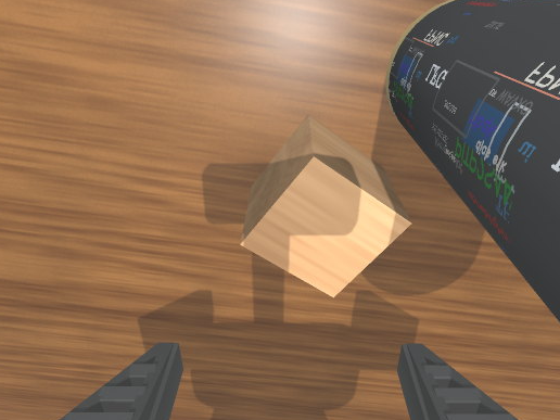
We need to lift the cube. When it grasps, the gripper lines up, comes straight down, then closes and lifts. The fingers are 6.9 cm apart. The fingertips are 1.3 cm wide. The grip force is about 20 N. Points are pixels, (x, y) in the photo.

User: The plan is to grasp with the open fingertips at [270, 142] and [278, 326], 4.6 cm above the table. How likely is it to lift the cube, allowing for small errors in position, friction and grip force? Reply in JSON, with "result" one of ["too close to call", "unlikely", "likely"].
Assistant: {"result": "unlikely"}
